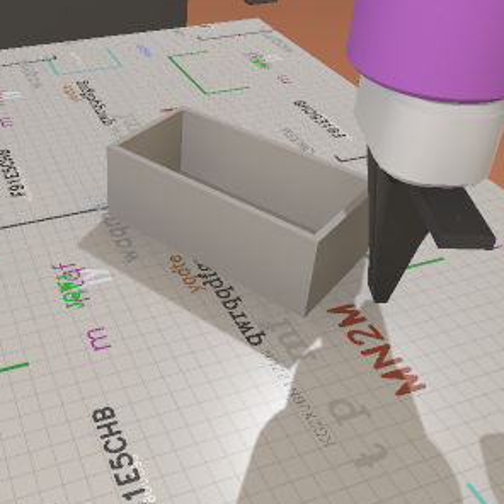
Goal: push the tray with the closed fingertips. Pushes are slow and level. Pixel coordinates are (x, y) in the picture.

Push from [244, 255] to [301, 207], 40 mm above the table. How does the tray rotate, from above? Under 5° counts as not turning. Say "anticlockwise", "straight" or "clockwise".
anticlockwise
